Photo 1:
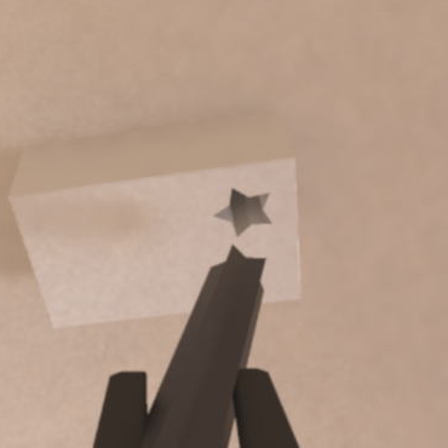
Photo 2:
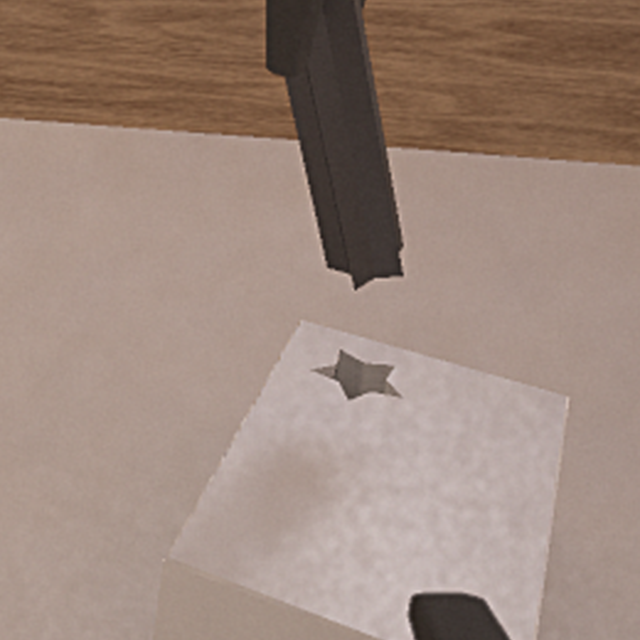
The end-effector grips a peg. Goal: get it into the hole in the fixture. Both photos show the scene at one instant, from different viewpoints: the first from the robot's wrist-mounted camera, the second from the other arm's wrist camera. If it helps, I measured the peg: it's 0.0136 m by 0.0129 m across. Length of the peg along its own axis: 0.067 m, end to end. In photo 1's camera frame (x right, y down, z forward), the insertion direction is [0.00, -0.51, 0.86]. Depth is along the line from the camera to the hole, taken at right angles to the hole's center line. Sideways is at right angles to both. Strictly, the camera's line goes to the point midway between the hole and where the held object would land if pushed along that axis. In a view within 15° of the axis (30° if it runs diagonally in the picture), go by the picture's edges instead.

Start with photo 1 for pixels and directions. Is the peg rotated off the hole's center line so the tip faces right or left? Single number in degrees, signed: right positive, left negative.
13
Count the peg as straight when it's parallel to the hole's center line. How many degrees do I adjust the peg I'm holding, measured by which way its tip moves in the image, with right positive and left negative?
-13°
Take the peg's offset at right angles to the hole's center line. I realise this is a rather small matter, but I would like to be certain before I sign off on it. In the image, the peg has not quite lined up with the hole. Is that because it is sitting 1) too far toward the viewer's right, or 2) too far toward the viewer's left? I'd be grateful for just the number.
2
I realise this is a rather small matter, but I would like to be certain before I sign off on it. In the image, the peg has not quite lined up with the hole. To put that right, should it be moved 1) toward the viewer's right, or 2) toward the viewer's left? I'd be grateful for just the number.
1
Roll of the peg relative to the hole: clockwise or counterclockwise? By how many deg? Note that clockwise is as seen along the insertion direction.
7 degrees clockwise
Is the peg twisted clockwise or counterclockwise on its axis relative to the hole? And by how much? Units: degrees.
7 degrees clockwise
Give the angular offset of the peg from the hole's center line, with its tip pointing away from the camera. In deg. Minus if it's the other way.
17
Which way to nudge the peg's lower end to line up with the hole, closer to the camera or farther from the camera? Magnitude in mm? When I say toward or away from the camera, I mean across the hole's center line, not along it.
2 mm farther
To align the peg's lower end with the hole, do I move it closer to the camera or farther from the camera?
Farther
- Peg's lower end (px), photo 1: [240, 271]
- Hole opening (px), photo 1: [244, 211]
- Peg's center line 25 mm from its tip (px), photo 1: [222, 327]
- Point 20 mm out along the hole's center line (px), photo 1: [256, 259]
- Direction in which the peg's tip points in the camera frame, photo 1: [0.30, -0.28, 0.91]
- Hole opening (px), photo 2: [359, 376]
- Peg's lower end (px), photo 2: [369, 264]
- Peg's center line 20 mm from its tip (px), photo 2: [350, 170]
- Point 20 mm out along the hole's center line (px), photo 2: [379, 283]
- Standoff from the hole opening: 25 mm
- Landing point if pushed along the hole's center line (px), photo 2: [343, 385]
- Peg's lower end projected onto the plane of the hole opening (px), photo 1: [227, 208]
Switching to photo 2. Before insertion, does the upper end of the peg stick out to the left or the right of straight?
left
